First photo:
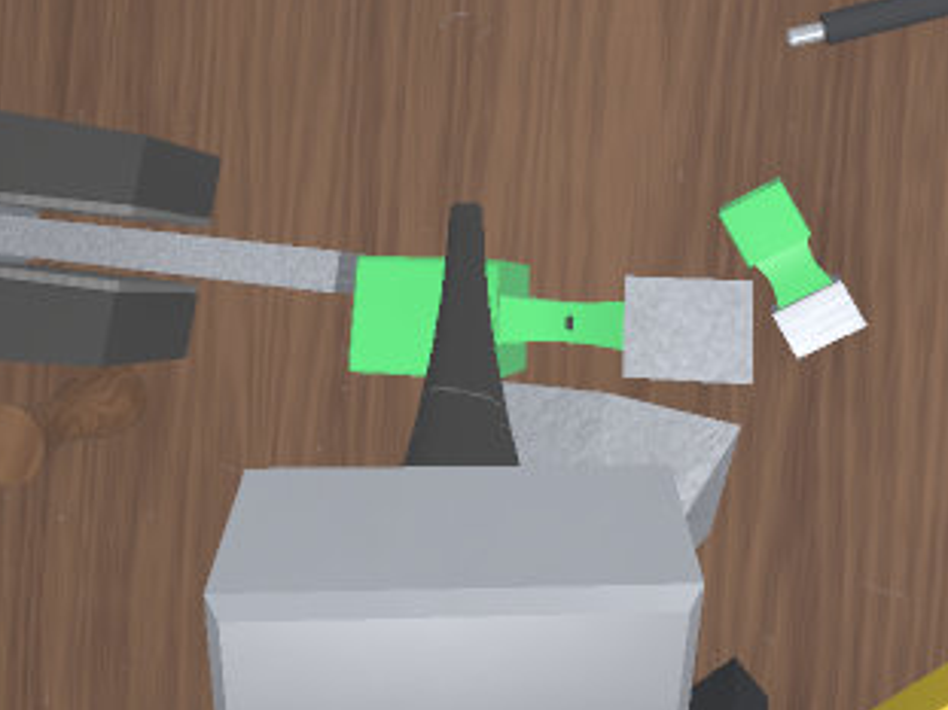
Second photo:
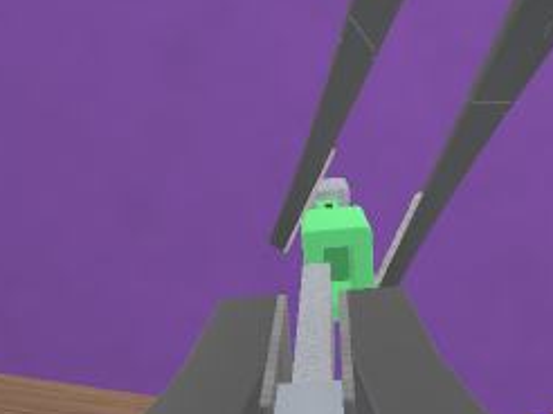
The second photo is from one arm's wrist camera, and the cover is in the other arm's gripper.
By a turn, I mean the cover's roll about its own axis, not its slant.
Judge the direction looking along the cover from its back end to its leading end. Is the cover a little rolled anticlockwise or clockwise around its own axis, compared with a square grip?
clockwise
